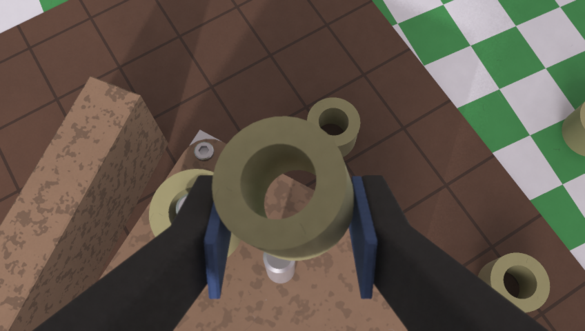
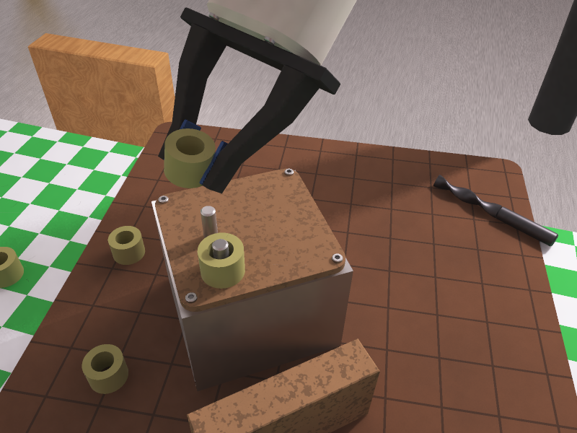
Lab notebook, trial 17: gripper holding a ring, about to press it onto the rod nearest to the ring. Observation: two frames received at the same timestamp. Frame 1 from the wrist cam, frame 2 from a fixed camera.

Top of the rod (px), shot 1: (279, 256)
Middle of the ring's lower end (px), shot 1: (296, 201)
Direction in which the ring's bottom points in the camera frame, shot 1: [0.19, 0.26, 0.94]
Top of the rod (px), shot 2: (207, 209)
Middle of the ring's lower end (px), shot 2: (188, 171)
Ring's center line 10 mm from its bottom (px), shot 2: (189, 156)
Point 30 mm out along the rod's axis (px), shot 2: (202, 164)
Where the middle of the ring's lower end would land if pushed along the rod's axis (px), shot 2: (194, 212)
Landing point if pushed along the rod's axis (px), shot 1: (295, 232)
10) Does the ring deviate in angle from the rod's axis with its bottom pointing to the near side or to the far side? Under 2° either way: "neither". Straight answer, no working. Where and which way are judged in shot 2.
Far side
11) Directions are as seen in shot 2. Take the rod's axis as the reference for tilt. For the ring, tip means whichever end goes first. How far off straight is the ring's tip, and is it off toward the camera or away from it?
7.0°, away from the camera
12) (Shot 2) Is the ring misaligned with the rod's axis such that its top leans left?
No
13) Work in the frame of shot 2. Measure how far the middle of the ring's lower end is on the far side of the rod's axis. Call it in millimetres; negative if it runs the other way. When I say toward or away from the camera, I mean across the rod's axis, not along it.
-0.4
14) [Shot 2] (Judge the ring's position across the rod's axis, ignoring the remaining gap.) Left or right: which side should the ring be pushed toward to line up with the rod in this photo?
right
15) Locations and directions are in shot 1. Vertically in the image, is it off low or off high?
High
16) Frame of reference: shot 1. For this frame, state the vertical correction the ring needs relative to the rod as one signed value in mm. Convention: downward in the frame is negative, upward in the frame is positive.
-5.8 mm
